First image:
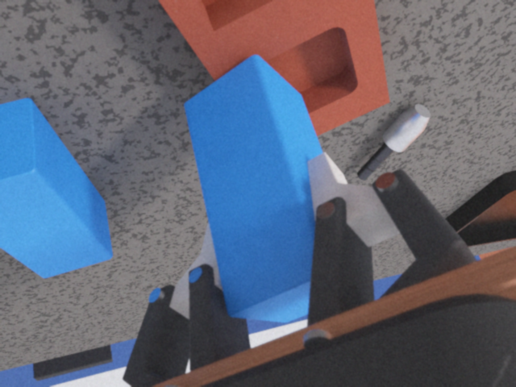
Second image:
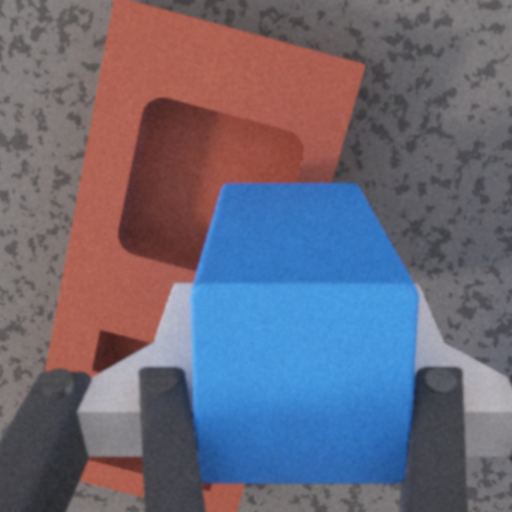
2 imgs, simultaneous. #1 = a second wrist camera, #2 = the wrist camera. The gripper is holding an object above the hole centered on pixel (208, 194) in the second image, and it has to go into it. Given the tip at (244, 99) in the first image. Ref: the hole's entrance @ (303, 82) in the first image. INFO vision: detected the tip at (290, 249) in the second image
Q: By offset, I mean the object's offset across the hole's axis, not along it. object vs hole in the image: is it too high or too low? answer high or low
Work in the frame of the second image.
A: low
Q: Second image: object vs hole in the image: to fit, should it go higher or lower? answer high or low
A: high
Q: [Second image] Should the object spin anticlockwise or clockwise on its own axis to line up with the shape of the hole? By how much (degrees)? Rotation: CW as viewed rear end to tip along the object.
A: clockwise, 15°
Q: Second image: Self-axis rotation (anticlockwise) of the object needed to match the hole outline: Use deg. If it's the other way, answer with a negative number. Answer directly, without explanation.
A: -15
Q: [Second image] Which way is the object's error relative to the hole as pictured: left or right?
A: Right
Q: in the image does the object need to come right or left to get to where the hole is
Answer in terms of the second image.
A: left
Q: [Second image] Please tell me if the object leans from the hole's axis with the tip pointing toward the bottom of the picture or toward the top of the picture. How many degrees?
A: up, 1°
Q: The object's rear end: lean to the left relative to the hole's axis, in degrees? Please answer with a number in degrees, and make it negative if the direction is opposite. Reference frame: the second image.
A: -3
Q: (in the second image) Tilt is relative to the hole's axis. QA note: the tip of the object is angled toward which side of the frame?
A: Left
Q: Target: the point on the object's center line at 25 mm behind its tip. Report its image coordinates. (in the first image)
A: (262, 161)
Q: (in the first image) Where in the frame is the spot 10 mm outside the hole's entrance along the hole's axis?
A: (314, 104)
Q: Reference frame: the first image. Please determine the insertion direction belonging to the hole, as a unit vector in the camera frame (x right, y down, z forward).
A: [-0.29, -0.82, 0.49]
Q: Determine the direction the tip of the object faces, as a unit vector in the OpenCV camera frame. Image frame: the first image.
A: [-0.24, -0.85, 0.48]
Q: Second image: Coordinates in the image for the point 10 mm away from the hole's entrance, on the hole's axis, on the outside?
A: (202, 203)
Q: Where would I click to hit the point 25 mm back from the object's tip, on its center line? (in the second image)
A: (293, 285)
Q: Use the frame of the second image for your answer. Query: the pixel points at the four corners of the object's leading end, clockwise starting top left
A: (223, 184), (358, 184), (353, 311), (225, 311)
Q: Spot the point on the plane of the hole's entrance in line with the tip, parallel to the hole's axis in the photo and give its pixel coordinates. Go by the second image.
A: (290, 248)
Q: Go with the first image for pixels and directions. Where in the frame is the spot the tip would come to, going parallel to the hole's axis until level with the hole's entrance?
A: (243, 97)
